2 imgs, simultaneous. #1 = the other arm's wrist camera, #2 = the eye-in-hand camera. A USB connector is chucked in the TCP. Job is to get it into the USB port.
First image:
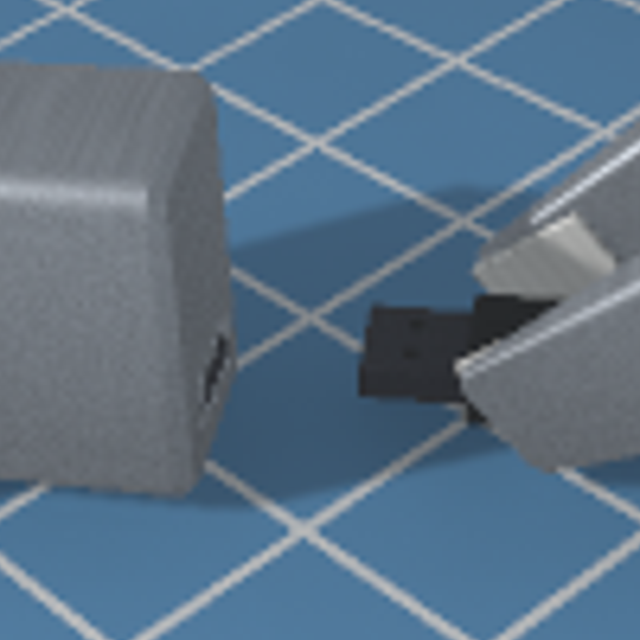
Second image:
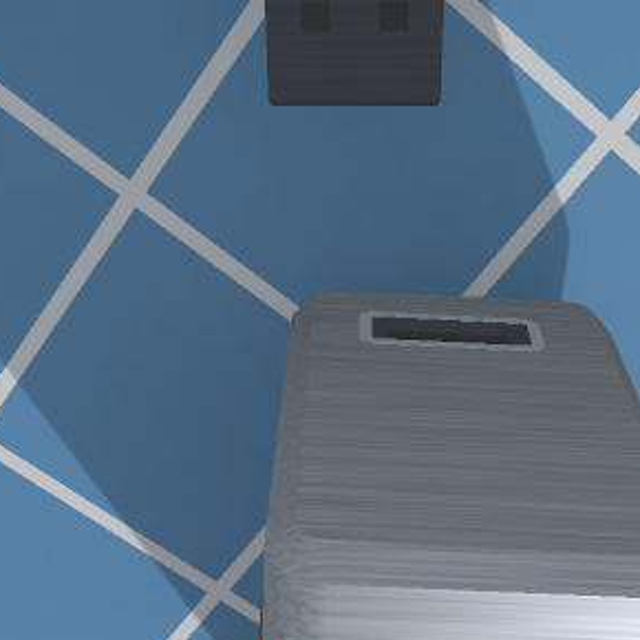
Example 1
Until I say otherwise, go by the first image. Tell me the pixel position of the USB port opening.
(213, 371)
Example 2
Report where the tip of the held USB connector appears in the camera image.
(364, 350)
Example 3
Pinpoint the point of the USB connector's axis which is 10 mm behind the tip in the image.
(451, 356)
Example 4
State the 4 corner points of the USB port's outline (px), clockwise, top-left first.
(223, 322), (226, 353), (203, 421), (200, 389)
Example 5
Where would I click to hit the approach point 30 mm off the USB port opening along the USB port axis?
(476, 394)
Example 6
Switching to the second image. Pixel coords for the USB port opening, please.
(450, 331)
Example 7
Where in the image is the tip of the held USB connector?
(354, 100)
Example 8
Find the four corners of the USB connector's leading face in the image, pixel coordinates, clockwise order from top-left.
(271, 94), (437, 94), (440, 106), (268, 106)
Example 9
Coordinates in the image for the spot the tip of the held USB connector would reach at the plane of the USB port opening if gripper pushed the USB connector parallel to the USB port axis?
(344, 317)
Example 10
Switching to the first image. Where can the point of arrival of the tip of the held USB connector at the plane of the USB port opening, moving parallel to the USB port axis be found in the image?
(230, 339)
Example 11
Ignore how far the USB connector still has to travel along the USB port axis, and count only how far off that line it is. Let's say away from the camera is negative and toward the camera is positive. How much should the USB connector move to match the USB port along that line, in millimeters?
+7 mm
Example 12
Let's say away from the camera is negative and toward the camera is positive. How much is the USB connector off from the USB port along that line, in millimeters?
-7 mm
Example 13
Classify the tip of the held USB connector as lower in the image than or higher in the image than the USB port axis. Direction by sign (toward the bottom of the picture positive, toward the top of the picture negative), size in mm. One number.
-4
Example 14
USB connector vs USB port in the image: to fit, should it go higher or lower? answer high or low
low
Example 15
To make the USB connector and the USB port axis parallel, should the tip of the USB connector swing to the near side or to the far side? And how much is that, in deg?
Far side, 3 degrees
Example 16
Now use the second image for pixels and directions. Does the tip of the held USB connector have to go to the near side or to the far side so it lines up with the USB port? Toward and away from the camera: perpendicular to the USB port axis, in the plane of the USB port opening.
Near side
